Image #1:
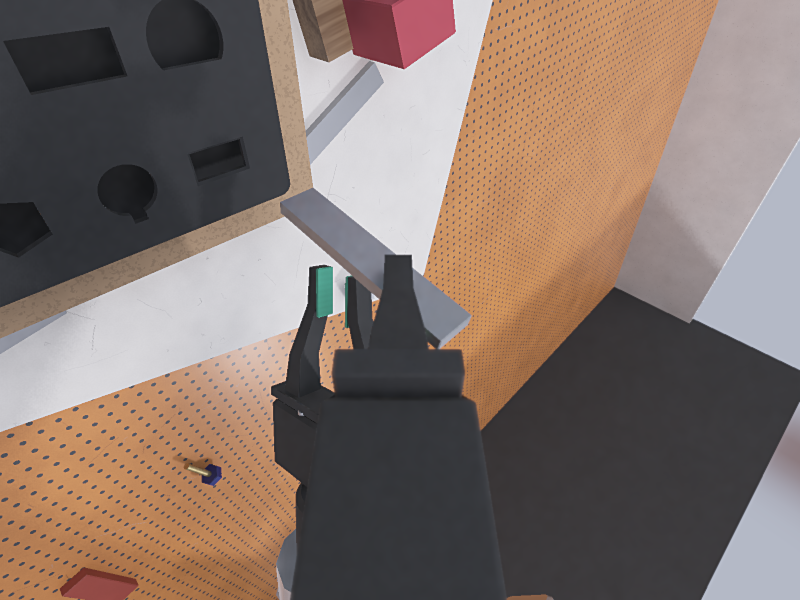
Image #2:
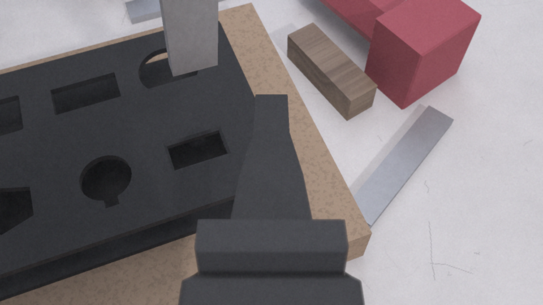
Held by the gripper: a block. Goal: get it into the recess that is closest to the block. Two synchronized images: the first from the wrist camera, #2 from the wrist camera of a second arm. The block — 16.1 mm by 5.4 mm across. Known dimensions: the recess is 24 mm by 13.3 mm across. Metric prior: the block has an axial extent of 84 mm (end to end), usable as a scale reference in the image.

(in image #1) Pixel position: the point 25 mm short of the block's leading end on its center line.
[337, 233]

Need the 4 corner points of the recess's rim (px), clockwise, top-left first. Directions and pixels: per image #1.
[190, 155], [240, 139], [247, 166], [199, 183]

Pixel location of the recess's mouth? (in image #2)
[196, 148]

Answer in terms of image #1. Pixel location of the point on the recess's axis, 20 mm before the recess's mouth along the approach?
[242, 175]

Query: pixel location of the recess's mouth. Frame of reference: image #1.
[220, 161]

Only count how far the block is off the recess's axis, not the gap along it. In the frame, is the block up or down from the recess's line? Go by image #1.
It's up from the line in the frame.

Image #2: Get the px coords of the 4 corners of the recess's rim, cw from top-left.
[166, 144], [218, 128], [227, 152], [174, 169]

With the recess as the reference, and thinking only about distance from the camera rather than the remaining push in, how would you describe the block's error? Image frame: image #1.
Further from the camera than the target

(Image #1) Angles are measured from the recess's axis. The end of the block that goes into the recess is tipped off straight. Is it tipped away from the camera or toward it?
toward

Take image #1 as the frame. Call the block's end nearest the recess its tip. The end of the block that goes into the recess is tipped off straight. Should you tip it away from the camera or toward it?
away

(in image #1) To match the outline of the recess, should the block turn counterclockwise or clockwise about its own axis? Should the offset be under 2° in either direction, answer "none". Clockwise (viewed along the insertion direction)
none

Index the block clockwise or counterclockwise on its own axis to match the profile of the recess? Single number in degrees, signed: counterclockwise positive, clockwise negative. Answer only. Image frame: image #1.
0

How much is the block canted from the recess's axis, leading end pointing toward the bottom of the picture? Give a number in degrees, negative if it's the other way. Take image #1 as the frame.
-6

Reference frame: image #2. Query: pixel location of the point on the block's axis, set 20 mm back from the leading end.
[191, 31]

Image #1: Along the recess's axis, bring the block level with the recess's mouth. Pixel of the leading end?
[232, 158]

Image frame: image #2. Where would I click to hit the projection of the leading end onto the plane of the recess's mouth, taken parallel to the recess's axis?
[209, 145]

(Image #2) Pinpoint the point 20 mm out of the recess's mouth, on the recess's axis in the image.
[190, 121]

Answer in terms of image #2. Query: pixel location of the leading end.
[193, 64]

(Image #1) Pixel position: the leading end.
[296, 199]

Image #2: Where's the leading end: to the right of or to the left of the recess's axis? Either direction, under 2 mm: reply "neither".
Right

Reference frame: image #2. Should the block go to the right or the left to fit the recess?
It should go to the left.
